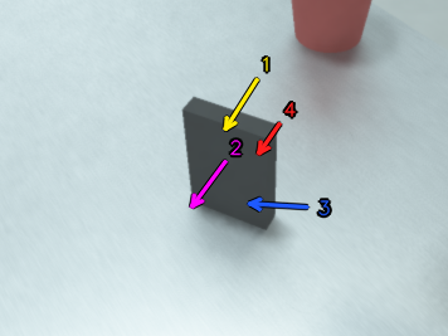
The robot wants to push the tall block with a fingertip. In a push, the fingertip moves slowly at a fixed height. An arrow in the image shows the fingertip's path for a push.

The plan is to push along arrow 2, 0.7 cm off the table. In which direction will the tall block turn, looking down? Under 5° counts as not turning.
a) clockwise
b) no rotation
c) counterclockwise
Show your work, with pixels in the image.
The push goes from (225, 161) to (192, 206).
In the image, it goes mostly down.
The center of mass is at (231, 165). Projected to the push's height, it's at (232, 201).
The push's line passes left of the center of mass.
Pushing down, left of the center of mass, turns it counterclockwise.
Answer: c
